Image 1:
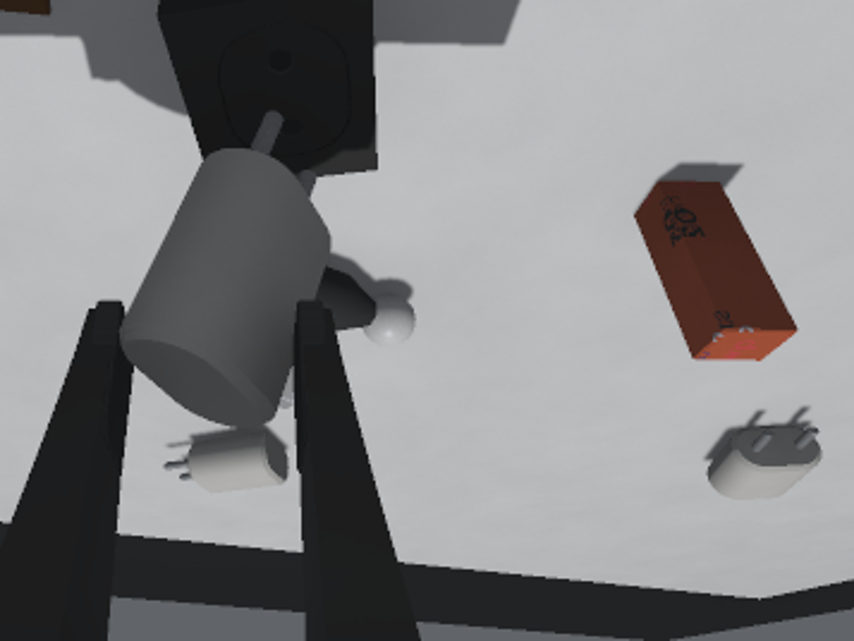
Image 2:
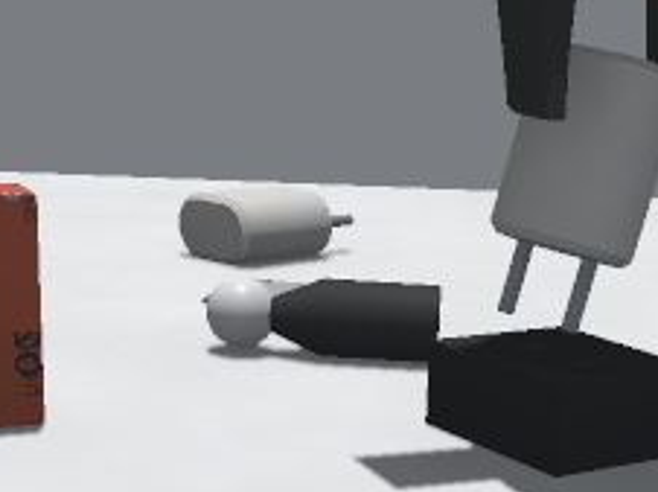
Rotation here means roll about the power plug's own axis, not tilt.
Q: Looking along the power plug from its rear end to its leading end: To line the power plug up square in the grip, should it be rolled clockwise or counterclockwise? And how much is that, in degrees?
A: 31° clockwise
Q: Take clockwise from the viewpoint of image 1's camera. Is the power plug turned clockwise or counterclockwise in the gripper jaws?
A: Counterclockwise
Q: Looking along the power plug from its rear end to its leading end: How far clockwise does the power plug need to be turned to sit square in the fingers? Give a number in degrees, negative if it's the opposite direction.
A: 31
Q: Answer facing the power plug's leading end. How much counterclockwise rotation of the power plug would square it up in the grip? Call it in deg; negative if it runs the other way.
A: 31
